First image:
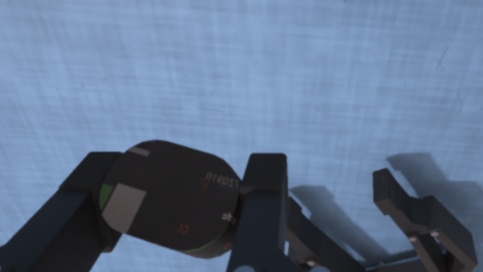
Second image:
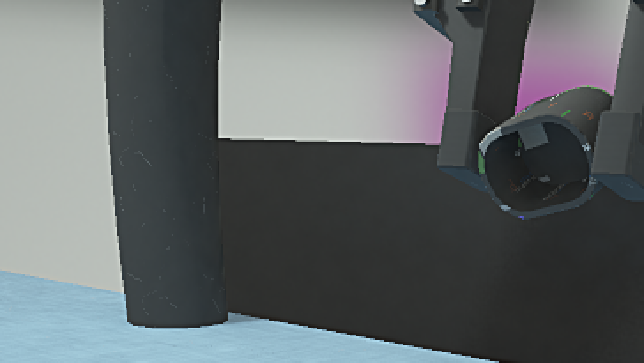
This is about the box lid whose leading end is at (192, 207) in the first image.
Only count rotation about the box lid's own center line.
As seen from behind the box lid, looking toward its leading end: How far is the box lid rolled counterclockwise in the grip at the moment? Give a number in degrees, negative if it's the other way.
-15
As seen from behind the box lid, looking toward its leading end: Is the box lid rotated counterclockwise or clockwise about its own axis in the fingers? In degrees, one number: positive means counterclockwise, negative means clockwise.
-15
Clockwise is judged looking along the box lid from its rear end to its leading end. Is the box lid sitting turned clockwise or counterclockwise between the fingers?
Clockwise
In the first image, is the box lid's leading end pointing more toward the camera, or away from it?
Away
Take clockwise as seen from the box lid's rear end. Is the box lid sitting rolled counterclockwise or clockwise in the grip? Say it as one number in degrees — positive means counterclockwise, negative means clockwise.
-15
